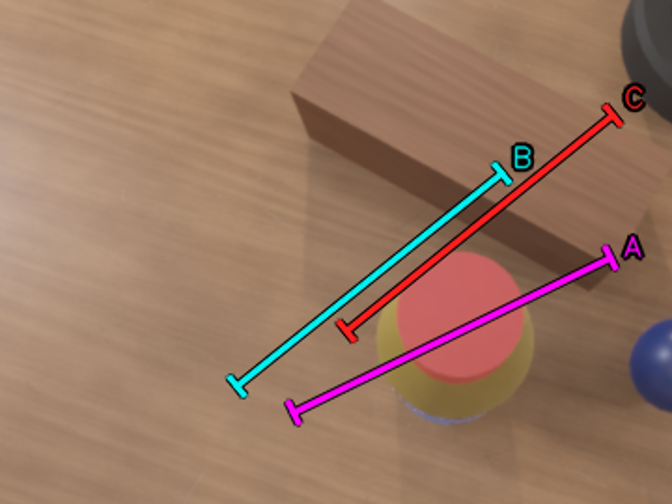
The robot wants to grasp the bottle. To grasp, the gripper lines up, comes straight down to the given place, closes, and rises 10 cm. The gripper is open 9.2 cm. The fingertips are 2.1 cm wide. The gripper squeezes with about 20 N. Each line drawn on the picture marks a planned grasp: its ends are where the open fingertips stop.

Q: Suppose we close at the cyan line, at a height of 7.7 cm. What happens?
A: It slips out as the fingers close.
